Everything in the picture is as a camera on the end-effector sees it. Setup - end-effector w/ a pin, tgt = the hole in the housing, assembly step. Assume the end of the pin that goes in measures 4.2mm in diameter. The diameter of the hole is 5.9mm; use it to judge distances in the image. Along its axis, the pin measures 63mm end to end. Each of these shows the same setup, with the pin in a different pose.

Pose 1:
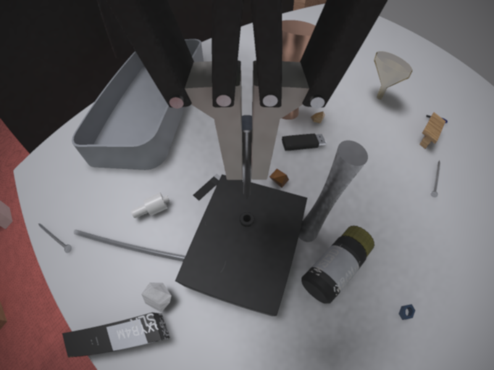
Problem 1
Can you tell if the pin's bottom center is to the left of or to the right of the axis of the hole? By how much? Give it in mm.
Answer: 0 mm

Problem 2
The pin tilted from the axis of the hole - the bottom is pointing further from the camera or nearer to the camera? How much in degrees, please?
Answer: 0°
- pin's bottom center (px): (247, 198)
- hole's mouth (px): (246, 218)
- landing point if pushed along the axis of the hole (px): (246, 218)

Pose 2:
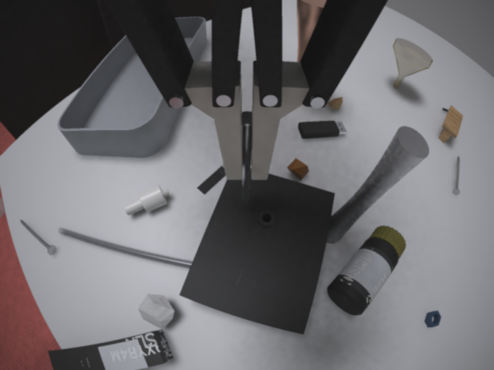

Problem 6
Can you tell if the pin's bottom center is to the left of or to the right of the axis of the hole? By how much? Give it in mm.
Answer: left, 14 mm

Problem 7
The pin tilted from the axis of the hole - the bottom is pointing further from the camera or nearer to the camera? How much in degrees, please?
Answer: nearer, 8°
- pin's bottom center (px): (245, 204)
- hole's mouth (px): (266, 217)
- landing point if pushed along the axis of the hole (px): (245, 204)
